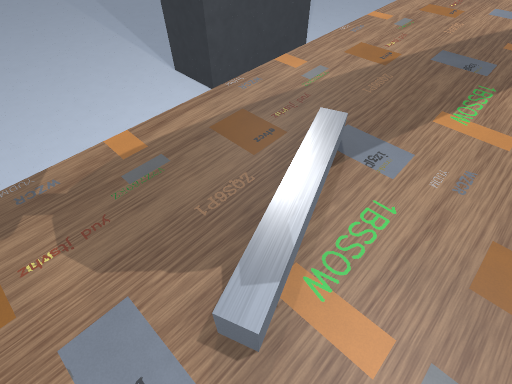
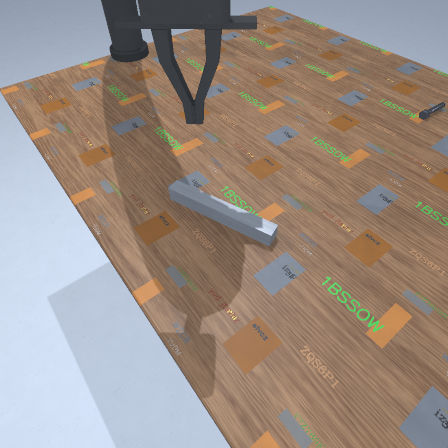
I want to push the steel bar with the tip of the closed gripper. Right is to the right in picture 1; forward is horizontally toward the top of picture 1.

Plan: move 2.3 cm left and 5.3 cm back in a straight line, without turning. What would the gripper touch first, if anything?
Nothing
